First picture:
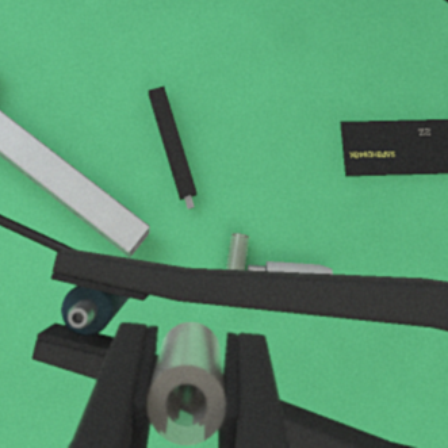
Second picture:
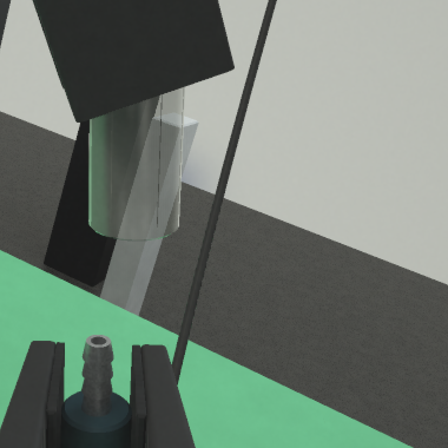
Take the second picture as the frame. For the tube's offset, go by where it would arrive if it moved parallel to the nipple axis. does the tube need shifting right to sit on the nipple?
no
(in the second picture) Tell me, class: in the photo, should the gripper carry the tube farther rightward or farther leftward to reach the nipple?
It should carry it farther leftward.
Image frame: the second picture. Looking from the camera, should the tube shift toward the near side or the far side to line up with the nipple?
Far side
